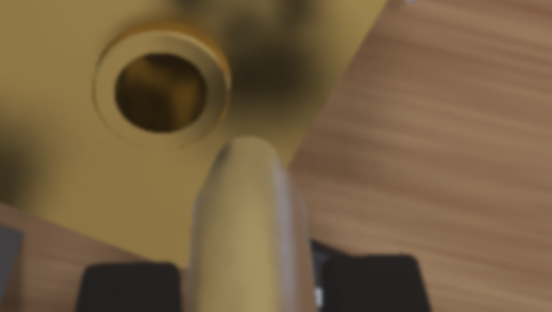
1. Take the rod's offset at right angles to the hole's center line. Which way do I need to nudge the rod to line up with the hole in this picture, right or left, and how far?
Left, 10.8 mm
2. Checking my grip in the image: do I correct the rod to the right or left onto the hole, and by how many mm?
Left, 10.8 mm
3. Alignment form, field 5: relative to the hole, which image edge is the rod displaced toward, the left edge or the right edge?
Right edge
